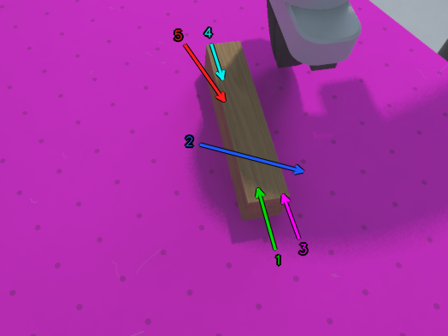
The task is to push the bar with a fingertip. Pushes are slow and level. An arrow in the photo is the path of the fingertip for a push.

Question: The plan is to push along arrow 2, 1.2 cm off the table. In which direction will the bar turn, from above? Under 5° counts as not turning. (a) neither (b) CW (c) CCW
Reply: c
